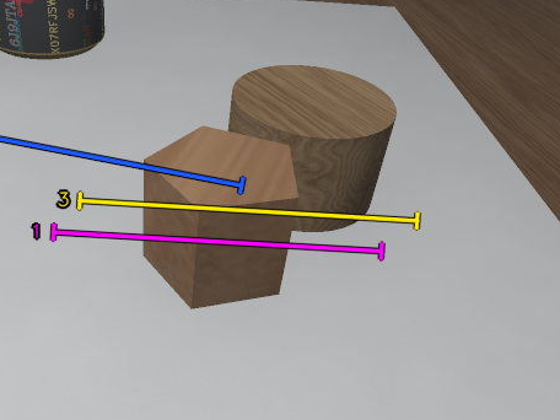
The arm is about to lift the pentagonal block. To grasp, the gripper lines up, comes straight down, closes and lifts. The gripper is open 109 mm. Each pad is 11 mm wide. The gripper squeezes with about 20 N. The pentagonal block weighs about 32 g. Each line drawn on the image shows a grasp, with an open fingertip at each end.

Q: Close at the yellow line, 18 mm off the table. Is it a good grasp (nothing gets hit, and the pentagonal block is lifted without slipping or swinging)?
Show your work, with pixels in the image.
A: Open fingertips: (79, 200) and (417, 220)
Way in: clear.
The fingers overlap it by 19 mm from their tips.
Width at the pads: 44 mm
Once gripped, the pads press on it head-on.
Weight: about 32 g
Center of mass: (221, 215), 4 mm horizontally from the middle of where it's gripped
The pads can hold that.
Answer: Yes
